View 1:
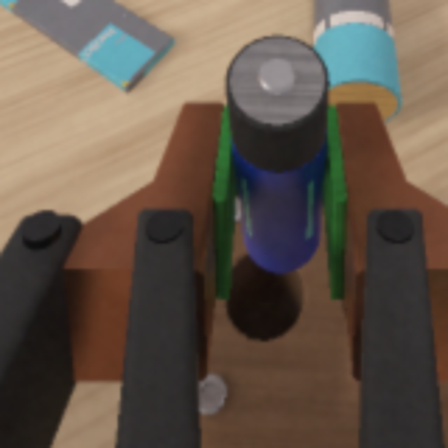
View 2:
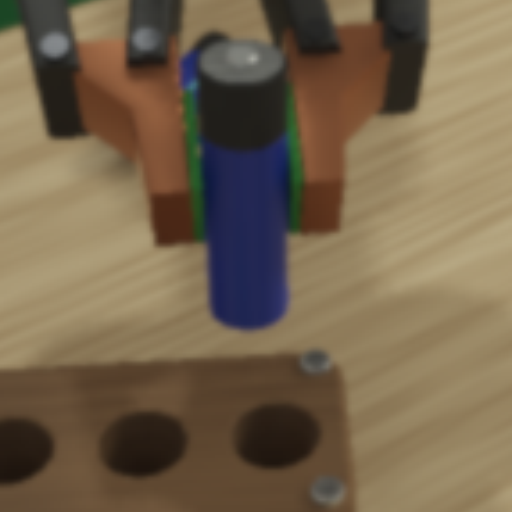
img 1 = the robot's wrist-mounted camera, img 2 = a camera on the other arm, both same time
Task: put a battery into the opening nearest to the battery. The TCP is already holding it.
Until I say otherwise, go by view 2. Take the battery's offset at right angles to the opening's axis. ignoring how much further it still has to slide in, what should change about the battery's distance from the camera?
make it closer
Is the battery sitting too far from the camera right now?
Yes
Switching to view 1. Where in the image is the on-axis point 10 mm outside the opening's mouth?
[264, 273]
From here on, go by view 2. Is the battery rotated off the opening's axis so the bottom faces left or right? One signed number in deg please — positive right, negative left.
-1
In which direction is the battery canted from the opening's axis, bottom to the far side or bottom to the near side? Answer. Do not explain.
Near side
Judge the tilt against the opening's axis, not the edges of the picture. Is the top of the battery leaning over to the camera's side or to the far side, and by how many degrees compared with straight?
To the far side, 2 degrees.
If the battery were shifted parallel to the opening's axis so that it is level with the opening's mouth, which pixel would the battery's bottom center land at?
[257, 431]
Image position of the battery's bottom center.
[248, 305]
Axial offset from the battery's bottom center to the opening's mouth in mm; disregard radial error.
33.0 mm
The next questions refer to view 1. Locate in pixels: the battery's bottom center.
[281, 229]
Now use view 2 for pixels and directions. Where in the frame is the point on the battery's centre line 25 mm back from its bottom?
[245, 191]
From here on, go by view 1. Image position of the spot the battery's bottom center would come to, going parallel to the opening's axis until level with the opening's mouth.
[279, 298]
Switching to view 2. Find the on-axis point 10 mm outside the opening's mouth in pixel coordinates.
[272, 397]
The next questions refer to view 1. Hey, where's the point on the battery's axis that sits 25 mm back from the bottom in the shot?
[279, 165]
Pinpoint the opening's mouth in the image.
[264, 292]
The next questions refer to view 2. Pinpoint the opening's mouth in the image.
[274, 433]
